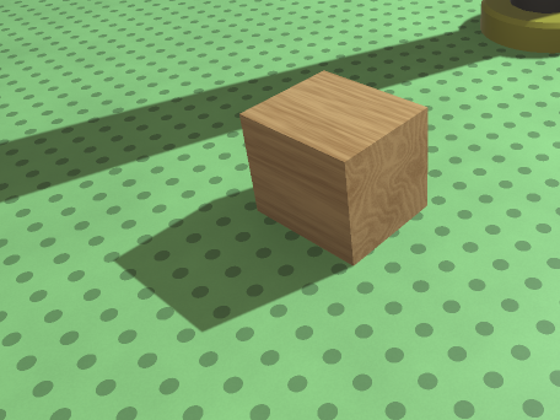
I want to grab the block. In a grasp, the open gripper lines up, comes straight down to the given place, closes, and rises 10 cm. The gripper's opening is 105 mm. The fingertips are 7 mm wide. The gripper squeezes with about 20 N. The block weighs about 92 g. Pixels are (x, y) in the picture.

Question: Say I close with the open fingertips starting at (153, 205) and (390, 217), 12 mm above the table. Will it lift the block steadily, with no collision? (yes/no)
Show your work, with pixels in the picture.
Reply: Way in: a finger hits the block at (388, 133).
Answer: no
